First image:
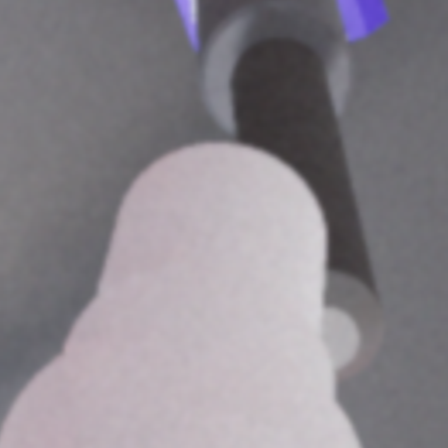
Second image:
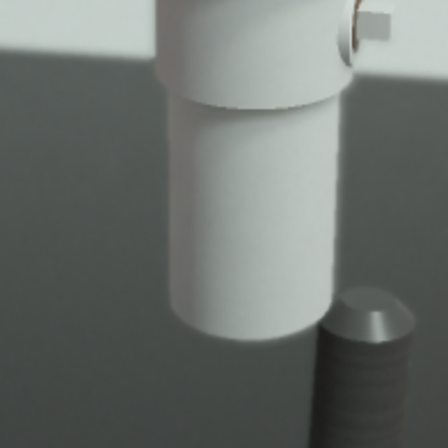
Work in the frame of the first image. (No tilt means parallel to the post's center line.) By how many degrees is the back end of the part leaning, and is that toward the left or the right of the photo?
6°, toward the left.
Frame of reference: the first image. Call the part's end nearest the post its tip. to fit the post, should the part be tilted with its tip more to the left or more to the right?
left
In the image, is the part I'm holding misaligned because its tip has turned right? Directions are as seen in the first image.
Yes
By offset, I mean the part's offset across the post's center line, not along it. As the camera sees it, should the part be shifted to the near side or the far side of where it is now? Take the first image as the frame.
the far side
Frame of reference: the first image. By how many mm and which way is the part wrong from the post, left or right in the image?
6.2 mm left
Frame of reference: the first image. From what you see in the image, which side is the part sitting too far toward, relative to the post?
The left
